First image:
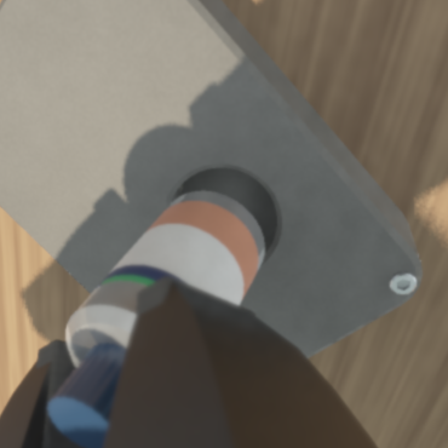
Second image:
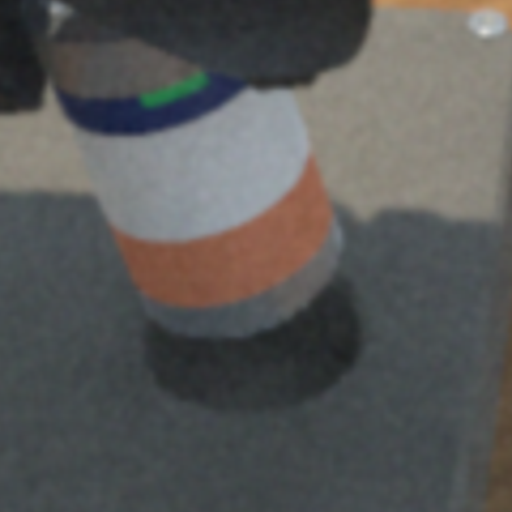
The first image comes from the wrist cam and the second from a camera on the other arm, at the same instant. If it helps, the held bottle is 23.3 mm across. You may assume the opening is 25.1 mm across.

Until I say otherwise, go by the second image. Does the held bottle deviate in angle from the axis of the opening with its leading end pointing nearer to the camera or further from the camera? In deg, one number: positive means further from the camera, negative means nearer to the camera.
-4
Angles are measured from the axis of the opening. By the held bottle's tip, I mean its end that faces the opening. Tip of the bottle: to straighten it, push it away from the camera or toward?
Away
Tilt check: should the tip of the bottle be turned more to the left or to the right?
left
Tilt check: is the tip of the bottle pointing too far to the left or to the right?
right
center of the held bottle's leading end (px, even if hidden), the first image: [214, 236]
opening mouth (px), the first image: [220, 223]
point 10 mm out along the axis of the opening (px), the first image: [212, 241]
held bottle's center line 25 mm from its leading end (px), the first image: [166, 305]
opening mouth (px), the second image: [251, 329]
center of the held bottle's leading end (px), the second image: [247, 281]
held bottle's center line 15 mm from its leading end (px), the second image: [206, 176]
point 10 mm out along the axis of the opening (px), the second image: [245, 262]
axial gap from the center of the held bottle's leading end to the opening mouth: 7 mm
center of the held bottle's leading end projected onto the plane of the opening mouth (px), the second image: [251, 329]
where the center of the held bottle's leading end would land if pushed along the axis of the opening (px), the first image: [220, 224]
